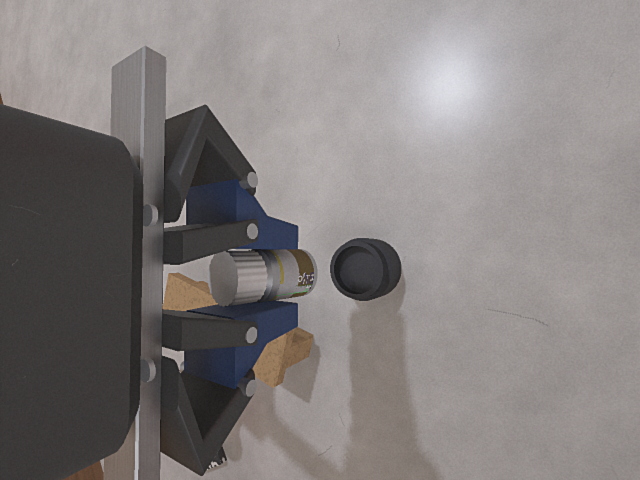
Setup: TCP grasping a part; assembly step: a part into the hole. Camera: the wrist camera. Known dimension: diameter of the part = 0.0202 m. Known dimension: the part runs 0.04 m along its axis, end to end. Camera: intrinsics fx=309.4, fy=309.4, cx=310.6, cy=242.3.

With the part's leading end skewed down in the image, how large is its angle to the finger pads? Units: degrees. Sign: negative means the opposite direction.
0
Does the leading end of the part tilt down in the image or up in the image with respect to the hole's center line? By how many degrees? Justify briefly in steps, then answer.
Leading end at (303, 272)
30 mm back along its center line: (246, 276)
If it were straight, that would be at (255, 276)
The difference has a component of 1.5 px up in the image
At about 2.8 px/mm, that's 1.5 / 2.8 = 0.5 mm
Its back end leans asin(0.5 / 30) = 1° that way, so its leading end points down in the image
So: 1 degree down
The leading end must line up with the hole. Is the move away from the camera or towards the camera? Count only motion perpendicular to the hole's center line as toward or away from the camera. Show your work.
Leading end at (303, 272), hole at (355, 269)
Gap along the axis ≈ 35.2 mm
Pushed straight in, it lands at (340, 268)
Its miss has a component of 14.3 px away from the camera
Scale that way ≈ 1.72 px/mm
Offset = 14.3 / 1.72 = 8.3 mm
So: towards
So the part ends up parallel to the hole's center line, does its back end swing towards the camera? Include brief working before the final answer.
If it were straight, the part would be seen about 34° from end-on
It's seen about 44° from end-on
Its back end leans 44 - 34 = 10° away from the camera, so its leading end points towards the camera
So: yes
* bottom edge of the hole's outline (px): (358, 294)
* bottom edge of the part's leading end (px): (305, 290)
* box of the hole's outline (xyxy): [333, 245, 378, 294]
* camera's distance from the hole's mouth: 16.2 cm
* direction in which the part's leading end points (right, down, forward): [0.68, 0.02, 0.73]
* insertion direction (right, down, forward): [0.54, 0.02, 0.84]
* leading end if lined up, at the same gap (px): (320, 274)
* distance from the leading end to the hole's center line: 8.5 mm
